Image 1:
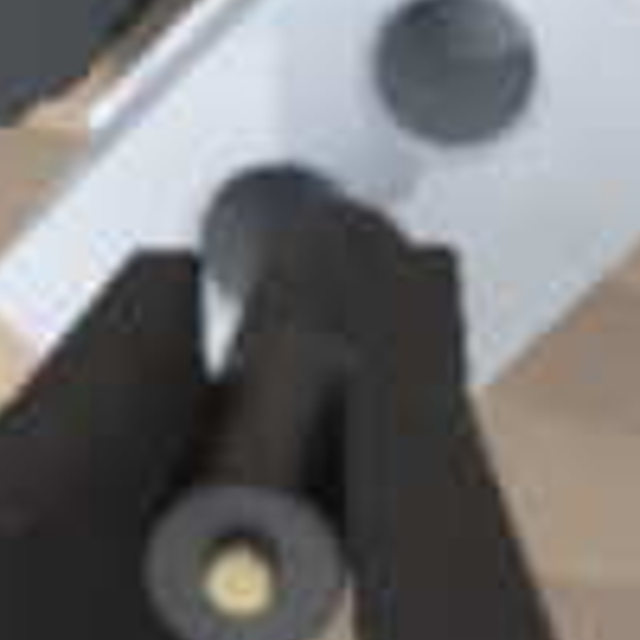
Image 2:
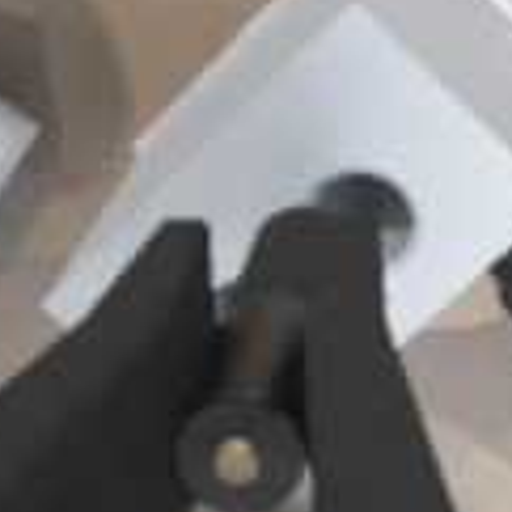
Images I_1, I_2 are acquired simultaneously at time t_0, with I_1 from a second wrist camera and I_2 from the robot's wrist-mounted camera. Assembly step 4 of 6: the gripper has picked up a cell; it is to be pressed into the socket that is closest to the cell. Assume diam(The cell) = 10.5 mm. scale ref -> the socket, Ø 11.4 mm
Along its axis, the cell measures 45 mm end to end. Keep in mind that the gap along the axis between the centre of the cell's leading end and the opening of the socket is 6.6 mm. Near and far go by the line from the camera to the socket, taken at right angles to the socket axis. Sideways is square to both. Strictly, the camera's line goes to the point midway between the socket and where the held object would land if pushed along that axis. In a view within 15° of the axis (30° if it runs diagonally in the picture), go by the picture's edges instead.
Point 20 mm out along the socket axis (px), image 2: (339, 308)
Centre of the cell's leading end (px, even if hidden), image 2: (303, 252)
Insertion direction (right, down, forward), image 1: [-0.05, -0.24, 0.97]
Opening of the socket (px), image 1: (278, 244)
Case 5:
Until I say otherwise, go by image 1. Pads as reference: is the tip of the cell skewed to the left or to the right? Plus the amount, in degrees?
0.0°
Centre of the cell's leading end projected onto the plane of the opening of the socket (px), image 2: (311, 227)
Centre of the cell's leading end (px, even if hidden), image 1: (342, 270)
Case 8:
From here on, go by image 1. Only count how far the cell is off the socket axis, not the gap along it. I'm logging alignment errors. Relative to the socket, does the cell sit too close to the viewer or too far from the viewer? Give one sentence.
It sits too close to the viewer.
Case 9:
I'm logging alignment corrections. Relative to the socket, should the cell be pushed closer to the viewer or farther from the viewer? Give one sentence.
It should be pushed farther from the viewer.
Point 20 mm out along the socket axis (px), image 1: (239, 337)
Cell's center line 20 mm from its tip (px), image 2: (278, 331)
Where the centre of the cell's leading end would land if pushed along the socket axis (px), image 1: (351, 242)
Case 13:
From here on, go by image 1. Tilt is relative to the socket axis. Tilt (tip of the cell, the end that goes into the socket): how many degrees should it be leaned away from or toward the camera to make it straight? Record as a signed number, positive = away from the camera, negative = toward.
3.0°
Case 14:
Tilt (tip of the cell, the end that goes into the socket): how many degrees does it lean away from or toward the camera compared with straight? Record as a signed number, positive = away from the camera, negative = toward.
-3.0°
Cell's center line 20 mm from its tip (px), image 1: (304, 386)
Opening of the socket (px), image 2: (359, 226)
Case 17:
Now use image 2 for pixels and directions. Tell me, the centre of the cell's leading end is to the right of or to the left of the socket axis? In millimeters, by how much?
4.9 mm left
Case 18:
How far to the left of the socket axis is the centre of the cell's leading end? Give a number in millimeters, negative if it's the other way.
+4.9
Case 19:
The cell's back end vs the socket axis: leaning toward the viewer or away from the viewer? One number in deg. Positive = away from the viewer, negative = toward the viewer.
-3.0
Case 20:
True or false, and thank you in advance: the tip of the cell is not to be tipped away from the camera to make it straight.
True
